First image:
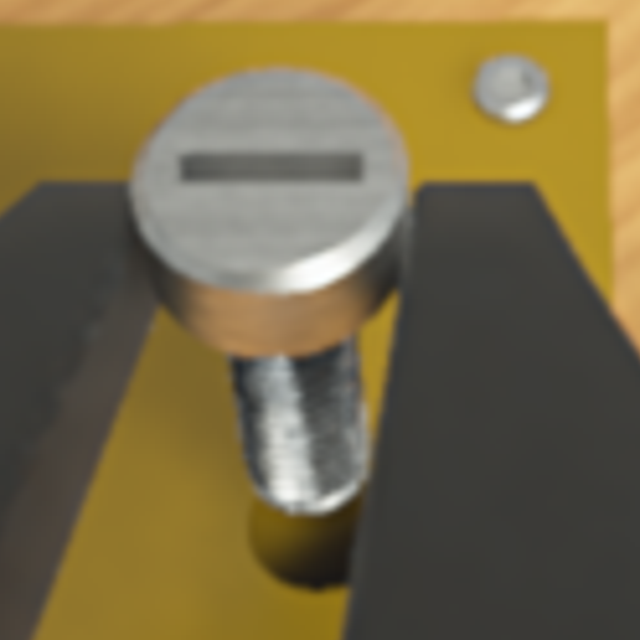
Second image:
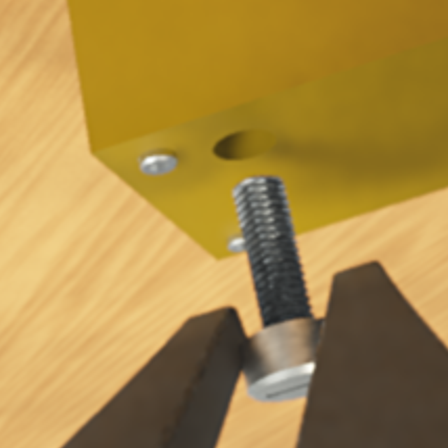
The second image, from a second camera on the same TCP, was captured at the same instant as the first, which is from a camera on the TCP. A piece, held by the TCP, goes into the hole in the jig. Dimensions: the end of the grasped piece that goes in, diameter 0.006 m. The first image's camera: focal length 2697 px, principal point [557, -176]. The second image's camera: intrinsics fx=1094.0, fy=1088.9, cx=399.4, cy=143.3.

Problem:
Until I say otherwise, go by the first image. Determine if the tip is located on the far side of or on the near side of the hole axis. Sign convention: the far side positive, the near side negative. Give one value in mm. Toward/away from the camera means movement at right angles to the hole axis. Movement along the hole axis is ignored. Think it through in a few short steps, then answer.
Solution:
The first image: tip at [307, 459], hole at [322, 523]
The second image: tip at [258, 185], hole at [244, 145]
Let g be the gap along the axis, d the offset away from the first image's camera, and s the offset to the right in the first image
s ≈ -0.3 mm
In the first image it looks 3.0 mm out along the axis: 0.48 g + 0.87 d = 3.0
In the second image it looks 4.8 mm out along the axis: 0.89 g + 0.41 d + 0.18 s = 4.8
Solving: g = 5.2 mm, d = 0.6 mm
Final answer: 0.6
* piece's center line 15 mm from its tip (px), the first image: [284, 283]
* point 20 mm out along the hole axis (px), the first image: [291, 295]
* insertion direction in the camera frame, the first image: [0.00, 0.68, 0.73]
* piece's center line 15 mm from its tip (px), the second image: [285, 309]
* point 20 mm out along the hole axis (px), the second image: [280, 308]
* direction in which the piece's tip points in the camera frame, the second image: [-0.25, -0.87, 0.42]
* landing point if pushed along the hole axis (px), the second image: [249, 146]
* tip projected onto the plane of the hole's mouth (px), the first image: [315, 513]
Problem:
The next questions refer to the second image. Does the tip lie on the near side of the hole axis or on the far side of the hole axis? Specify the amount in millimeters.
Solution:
0.5 mm to the far side
